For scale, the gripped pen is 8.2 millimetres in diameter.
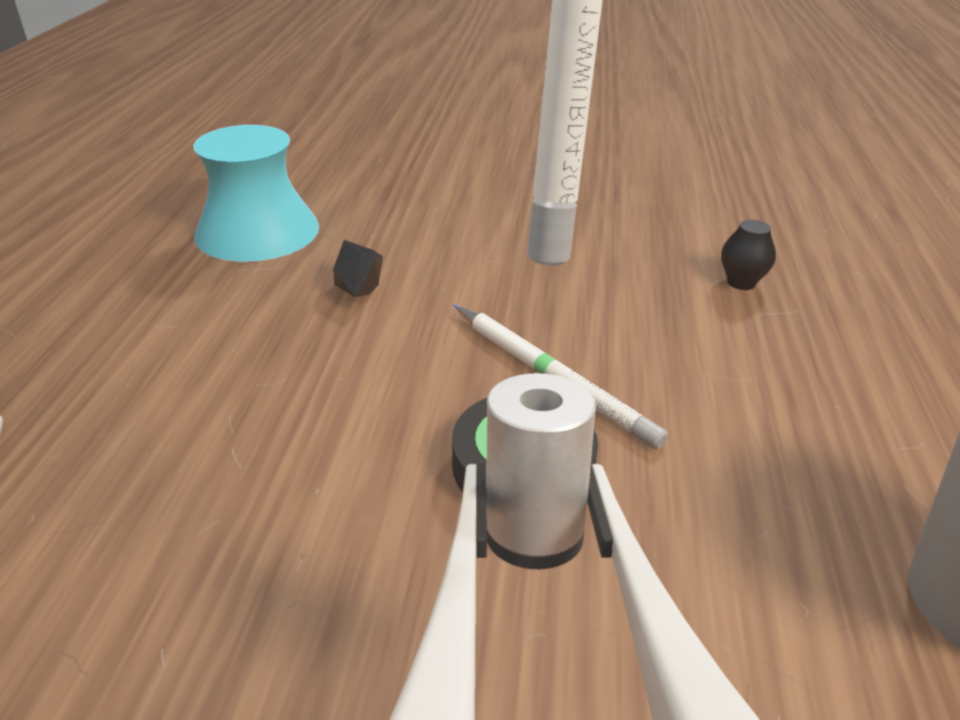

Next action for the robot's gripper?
Swing the gripped pen's back end 3° left and 4° towards the camera, pivoting on its leading end. Move the gripped pen 3.8 mm towards the camera. Then guide it straight in.

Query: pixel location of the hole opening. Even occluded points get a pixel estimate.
[541, 399]

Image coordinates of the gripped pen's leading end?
[547, 260]

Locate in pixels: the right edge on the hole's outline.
[563, 400]

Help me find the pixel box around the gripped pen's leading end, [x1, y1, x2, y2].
[531, 255, 563, 265]

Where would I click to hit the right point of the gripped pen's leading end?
[563, 262]

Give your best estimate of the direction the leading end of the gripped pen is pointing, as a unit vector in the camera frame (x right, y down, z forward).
[-0.07, 0.91, 0.42]

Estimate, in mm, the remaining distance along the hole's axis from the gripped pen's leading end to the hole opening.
28.8 mm

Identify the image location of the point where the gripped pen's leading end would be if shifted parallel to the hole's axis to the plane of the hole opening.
[541, 390]

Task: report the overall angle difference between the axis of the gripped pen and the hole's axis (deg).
6
